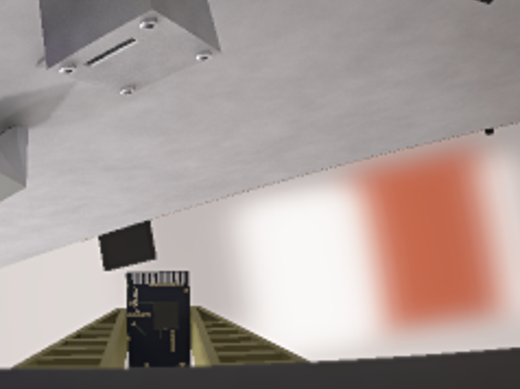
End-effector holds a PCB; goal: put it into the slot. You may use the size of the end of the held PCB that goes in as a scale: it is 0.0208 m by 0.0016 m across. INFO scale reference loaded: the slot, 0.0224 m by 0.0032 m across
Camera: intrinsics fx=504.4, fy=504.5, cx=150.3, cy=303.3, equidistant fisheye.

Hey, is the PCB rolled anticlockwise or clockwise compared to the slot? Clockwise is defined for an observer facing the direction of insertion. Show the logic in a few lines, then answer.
Across its tip, its midline runs from x=126, y=272 to x=188, y=271
Matched to the slot, that would run from x=132, y=274 to x=183, y=268
So it's rolled about 36° clockwise
Final answer: clockwise
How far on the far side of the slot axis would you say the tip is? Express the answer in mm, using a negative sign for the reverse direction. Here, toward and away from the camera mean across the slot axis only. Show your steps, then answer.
Tip at x=157, y=271, slot at x=110, y=53
Gap along the axis ≈ 83.1 mm
Pushed straight in, it lands at x=117, y=49
Its miss has a component of 2.5 px nearer to the camera
Scale that way ≈ 1.29 px/mm
Offset = 2.5 / 1.29 = 1.9 mm
Final answer: -1.9
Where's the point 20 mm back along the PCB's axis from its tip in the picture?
x=159, y=332
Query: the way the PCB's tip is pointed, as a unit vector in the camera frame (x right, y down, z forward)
[-0.02, -1.00, 0.08]
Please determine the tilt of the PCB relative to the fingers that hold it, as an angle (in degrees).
73
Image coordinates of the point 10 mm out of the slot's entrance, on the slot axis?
x=114, y=76
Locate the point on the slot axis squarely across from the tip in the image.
x=148, y=273
